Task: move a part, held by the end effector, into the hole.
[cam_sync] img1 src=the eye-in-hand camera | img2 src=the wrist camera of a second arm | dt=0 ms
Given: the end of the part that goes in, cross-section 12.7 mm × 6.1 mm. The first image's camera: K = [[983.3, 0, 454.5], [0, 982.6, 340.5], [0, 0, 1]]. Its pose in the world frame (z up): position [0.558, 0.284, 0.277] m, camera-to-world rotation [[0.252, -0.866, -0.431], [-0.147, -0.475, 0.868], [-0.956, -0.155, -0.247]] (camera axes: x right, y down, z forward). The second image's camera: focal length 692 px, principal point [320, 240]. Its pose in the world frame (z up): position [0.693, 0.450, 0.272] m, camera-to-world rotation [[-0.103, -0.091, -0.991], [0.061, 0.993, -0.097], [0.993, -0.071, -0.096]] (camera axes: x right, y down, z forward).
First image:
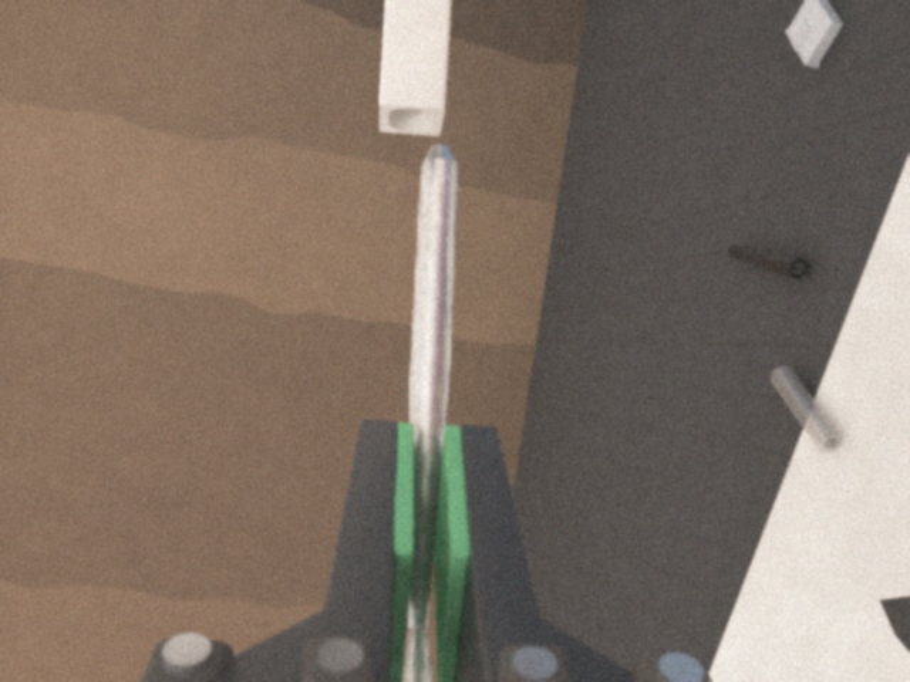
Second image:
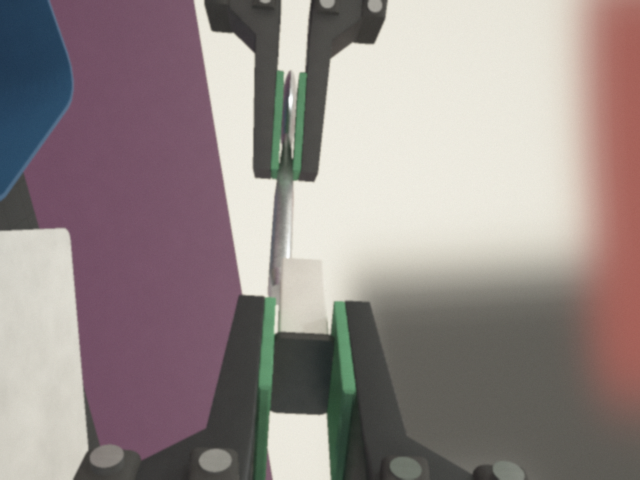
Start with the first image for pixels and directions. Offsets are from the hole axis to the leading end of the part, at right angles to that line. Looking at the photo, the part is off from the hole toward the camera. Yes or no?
No
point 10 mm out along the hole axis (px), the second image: [299, 270]
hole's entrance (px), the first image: [411, 120]
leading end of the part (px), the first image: [439, 155]

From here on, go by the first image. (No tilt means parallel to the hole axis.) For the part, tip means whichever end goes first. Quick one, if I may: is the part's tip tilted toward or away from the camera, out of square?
Away

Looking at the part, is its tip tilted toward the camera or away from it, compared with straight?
away
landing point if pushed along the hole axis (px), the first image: [441, 130]
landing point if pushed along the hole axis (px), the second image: [278, 303]
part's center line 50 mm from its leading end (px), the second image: [284, 185]

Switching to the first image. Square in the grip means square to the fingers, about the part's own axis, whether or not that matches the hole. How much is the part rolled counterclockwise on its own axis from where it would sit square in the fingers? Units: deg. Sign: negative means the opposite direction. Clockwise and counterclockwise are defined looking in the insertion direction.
0
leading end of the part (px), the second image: [278, 294]
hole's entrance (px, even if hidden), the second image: [300, 288]
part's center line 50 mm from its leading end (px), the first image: [426, 441]

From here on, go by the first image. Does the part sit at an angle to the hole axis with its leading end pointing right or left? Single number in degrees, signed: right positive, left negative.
0

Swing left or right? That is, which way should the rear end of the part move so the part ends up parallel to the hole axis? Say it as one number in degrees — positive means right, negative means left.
0
